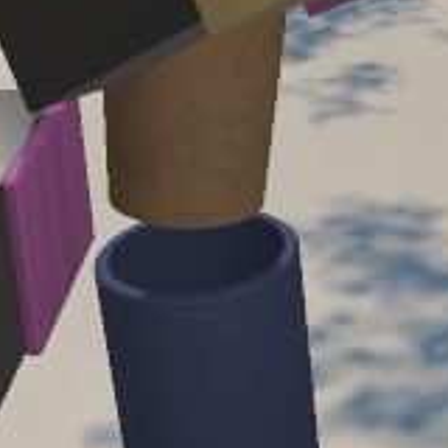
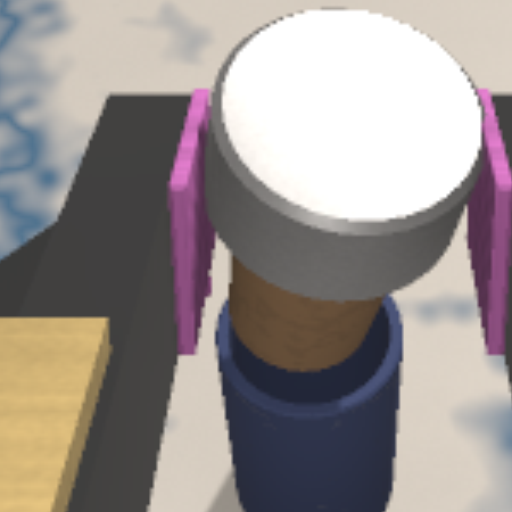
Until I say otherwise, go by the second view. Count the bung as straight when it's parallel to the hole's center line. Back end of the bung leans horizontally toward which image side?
Right
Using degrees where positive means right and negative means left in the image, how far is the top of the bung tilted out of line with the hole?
8.8°
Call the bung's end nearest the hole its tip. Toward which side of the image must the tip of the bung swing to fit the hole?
Right
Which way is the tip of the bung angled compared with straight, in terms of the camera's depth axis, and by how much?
Away from the camera, 3.1°
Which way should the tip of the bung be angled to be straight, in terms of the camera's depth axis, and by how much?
Toward the camera, 3.1°
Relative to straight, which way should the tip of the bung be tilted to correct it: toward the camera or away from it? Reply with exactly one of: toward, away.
toward
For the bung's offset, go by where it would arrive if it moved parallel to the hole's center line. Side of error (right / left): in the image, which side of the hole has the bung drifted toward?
Left
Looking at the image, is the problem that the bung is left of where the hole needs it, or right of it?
It's left of it.
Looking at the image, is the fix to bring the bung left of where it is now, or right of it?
The fix is to bring it right.
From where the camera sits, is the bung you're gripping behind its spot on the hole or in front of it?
In front
